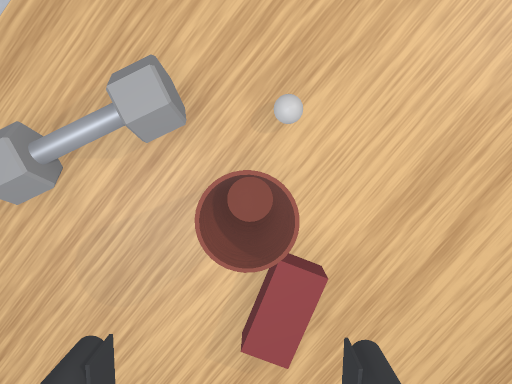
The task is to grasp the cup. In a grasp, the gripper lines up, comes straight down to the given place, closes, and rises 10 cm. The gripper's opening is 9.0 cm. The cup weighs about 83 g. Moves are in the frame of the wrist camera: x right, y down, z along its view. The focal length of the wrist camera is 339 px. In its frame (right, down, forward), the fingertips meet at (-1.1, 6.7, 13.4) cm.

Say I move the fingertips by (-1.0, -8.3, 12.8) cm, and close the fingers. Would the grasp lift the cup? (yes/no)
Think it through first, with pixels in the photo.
Open fingertips: (170, 170) and (286, 171)
Their height above the table: 10.8 cm
Way in: clear.
The fingers overlap it by 0.5 cm from their tips.
They only catch its edge, so the first finger pushes it aside.
Answer: no
